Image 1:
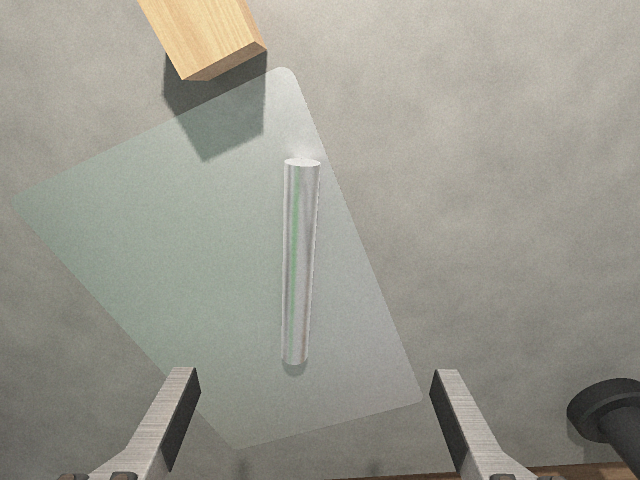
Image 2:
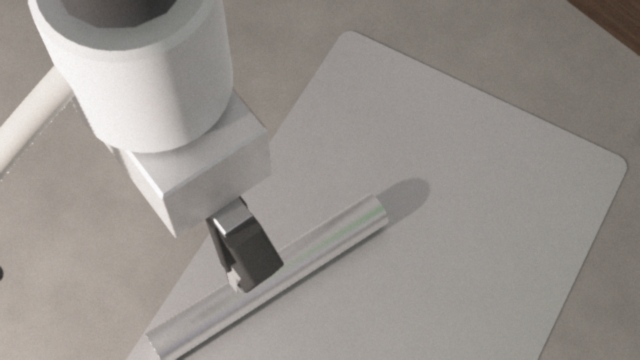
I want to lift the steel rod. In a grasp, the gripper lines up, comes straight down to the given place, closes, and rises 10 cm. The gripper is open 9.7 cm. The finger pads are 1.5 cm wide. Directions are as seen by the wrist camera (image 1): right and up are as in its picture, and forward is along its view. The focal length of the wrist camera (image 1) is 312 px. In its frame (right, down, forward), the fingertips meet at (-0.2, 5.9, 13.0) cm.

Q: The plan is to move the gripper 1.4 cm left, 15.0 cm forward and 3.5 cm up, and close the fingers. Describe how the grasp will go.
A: It's held firmly, and lifts cleanly.
